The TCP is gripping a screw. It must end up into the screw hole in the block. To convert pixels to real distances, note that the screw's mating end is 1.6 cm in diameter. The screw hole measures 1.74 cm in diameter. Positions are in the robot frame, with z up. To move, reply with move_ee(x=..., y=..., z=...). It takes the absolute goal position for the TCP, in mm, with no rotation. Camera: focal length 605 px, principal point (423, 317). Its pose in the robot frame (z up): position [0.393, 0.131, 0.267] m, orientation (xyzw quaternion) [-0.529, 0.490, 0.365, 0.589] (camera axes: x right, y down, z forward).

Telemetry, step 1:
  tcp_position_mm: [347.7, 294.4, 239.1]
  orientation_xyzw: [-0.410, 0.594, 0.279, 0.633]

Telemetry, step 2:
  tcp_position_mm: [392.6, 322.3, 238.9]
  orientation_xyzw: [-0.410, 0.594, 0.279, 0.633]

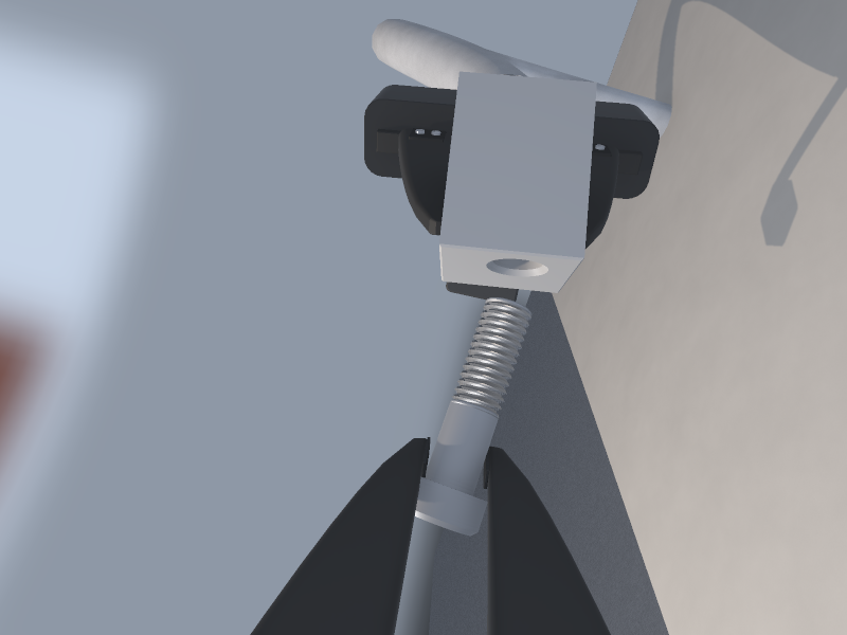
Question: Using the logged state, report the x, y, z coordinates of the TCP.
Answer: [392.6, 322.3, 238.9]

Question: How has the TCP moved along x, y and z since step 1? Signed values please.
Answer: [44.9, 27.9, -0.2]
